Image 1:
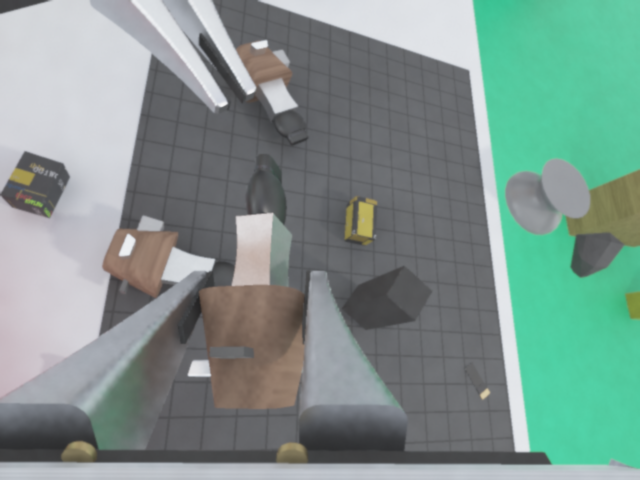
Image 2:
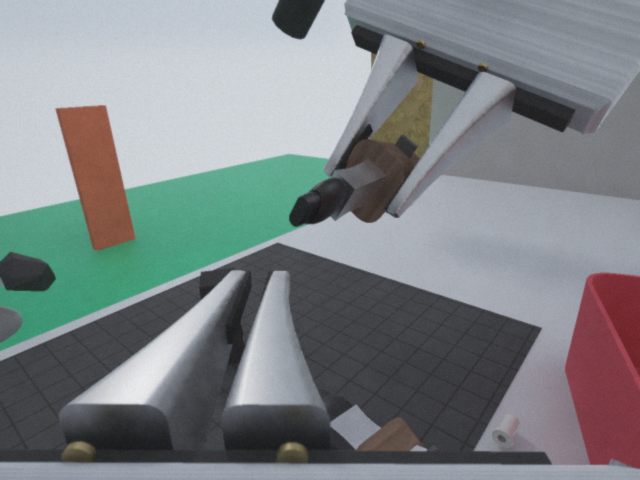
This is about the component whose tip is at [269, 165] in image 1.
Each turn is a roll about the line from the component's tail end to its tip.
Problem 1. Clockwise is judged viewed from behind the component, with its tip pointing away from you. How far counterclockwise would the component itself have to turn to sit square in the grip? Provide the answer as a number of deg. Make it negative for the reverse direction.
-14
